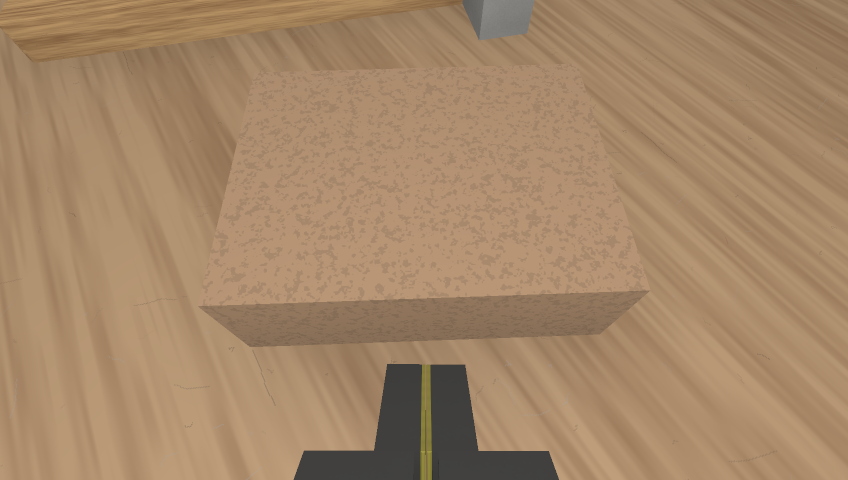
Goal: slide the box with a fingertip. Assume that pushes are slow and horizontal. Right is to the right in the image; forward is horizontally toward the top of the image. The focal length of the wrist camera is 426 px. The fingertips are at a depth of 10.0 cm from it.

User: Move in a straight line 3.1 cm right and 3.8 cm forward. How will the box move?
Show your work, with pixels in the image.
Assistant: The push goes from [426, 397] to [537, 254].
In the image, it goes mostly up.
The center of mass is at [420, 199]. Projected to the push's height, it's at [420, 176].
The push's line passes right of the center of mass.
Pushing up, right of the center of mass, turns it counterclockwise.
Answer: It slides, and turns counterclockwise by about 20° (seen from above).

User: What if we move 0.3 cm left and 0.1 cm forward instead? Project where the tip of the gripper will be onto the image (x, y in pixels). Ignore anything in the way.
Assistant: [411, 393]

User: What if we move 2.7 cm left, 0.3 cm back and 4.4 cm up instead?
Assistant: [233, 364]
